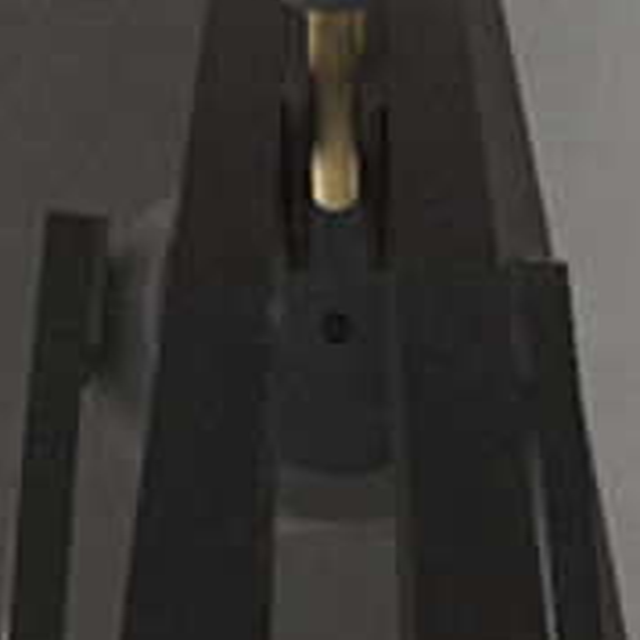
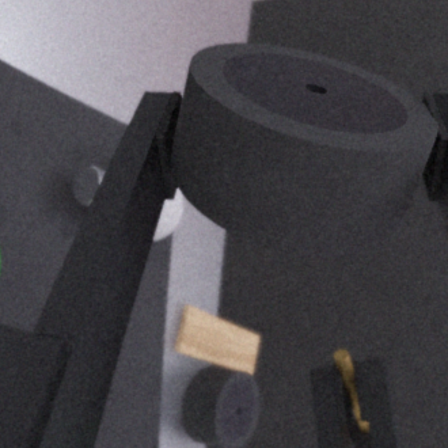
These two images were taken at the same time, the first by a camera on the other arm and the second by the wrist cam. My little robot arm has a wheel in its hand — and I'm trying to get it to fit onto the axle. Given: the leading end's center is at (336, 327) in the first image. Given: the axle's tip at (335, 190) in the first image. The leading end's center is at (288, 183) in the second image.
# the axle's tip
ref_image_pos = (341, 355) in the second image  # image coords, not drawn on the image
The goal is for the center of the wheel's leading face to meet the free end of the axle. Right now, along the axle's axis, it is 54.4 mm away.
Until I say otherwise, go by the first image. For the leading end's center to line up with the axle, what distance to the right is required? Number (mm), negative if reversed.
-0.2
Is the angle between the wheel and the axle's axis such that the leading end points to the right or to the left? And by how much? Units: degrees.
28 degrees right
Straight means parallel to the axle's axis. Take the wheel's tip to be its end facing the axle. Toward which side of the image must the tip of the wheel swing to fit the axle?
Left
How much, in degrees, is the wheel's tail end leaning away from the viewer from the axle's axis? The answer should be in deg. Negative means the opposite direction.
5
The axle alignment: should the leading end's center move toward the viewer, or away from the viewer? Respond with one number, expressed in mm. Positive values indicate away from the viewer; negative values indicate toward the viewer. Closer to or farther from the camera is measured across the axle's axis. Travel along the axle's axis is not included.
-3.8
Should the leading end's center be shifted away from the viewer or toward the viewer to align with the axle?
Toward
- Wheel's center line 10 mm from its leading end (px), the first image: (299, 340)
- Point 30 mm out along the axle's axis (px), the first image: (335, 295)
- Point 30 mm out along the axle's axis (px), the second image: (315, 278)
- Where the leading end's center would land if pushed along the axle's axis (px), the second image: (339, 344)
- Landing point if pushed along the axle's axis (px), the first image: (337, 150)
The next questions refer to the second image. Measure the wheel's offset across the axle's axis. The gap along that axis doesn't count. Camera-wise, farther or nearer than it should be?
Farther
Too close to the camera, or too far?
Too far.
